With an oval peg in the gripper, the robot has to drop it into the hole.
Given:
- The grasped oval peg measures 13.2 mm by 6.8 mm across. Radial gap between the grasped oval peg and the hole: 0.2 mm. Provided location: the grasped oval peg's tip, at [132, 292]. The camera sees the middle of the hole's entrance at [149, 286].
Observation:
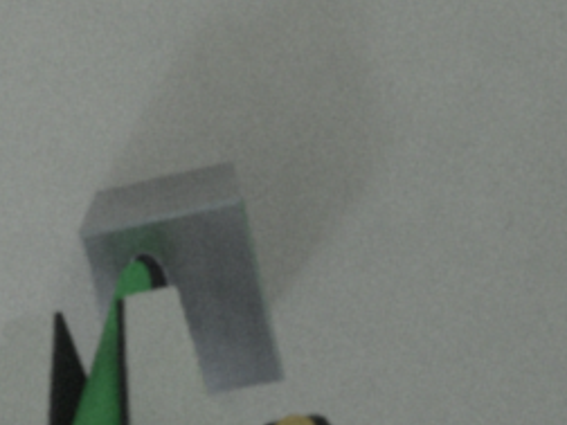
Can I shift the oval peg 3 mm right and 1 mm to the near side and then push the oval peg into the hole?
No. Roll the oval peg 24° counterclockwise, as seen from its rear end. Then make that move, and guide it straight in.
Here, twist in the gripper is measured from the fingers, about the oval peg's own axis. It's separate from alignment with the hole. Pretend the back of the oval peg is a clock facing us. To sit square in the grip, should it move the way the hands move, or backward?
It should move backward, 24°.
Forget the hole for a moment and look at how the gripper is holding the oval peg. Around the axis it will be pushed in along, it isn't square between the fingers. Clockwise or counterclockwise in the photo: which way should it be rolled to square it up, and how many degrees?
counterclockwise, 24 degrees
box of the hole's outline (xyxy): [130, 254, 168, 317]
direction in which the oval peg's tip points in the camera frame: [0.12, -0.18, 0.98]
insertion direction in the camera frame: [0.10, -0.17, 0.98]
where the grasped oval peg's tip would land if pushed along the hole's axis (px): [133, 286]
